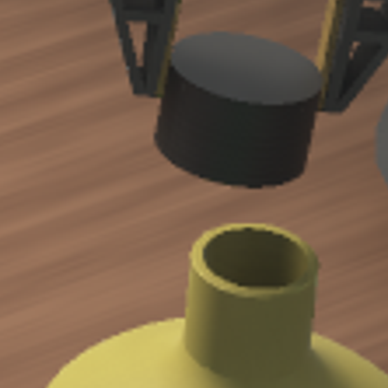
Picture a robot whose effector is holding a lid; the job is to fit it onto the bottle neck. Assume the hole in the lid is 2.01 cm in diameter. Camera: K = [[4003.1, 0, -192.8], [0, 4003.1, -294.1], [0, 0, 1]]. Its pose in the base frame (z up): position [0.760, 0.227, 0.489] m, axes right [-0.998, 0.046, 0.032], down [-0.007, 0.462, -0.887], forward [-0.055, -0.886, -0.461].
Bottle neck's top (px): (255, 258)
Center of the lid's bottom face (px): (229, 151)
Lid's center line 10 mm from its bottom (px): (241, 92)
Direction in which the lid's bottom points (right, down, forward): [-0.14, 0.92, 0.36]
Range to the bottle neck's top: 62.1 cm
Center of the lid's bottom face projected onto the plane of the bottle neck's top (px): (220, 246)
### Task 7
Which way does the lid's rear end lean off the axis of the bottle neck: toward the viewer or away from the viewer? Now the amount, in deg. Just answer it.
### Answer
Away, 7°
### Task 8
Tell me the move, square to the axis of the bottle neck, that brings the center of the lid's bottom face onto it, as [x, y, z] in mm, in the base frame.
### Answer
[-4.9, 3.1, 0.0]
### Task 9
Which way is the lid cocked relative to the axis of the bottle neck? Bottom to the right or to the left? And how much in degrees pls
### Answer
Left, 5°
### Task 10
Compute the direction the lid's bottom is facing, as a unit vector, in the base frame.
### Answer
[0.11, 0.10, -0.99]
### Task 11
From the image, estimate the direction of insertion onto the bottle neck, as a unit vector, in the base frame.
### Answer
[0.00, 0.00, -1.00]
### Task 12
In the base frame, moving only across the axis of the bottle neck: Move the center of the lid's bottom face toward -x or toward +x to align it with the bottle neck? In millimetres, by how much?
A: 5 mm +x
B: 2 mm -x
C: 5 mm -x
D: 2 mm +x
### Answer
C
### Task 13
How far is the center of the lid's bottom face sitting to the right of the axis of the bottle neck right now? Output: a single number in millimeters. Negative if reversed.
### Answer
-5
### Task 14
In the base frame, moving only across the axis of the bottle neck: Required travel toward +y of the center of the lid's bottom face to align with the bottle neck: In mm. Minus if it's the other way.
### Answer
3
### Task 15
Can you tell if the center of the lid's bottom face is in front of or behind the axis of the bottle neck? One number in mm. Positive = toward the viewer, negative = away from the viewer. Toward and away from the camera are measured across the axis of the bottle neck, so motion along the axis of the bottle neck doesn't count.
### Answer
-2
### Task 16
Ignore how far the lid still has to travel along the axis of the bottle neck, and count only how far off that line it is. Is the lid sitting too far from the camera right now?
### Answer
Yes
